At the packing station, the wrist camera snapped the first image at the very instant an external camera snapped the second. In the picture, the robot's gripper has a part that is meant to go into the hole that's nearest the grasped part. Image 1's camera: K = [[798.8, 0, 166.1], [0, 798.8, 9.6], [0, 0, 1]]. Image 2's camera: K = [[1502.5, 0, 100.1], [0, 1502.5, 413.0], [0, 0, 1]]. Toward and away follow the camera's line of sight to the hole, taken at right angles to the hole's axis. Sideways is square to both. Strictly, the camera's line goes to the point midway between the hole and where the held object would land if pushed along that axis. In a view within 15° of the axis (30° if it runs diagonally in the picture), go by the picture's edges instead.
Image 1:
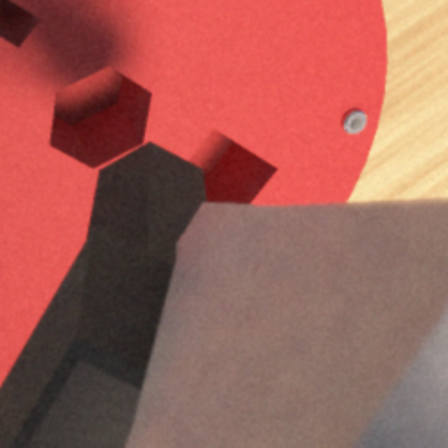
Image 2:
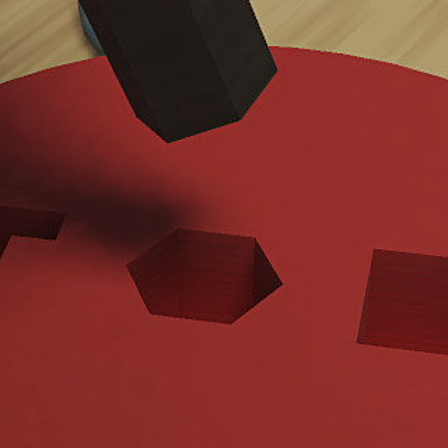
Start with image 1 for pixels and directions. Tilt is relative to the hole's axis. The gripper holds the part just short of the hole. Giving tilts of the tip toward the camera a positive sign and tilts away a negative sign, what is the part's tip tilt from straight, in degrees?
-18°

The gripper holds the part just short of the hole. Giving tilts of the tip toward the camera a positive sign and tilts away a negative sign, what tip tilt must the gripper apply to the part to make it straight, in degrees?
+18°

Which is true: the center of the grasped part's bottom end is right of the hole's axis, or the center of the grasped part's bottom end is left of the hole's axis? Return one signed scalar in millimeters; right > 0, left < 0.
0.7

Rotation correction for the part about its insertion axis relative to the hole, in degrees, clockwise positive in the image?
+9
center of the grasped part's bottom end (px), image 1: (151, 197)
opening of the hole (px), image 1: (101, 118)
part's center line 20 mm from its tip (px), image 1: (149, 257)
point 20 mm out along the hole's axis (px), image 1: (131, 171)
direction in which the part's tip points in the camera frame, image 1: [-0.01, -0.20, 0.98]
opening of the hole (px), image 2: (203, 274)
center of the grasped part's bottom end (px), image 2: (205, 94)
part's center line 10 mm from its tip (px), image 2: (176, 30)
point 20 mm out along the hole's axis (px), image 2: (204, 157)
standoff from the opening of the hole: 29.3 mm
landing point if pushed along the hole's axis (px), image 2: (204, 271)
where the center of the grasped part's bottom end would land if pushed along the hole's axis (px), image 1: (103, 115)

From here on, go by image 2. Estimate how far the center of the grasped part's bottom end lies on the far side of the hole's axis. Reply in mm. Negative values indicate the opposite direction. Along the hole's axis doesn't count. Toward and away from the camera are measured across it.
0.9

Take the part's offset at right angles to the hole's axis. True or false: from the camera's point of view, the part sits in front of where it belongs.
False
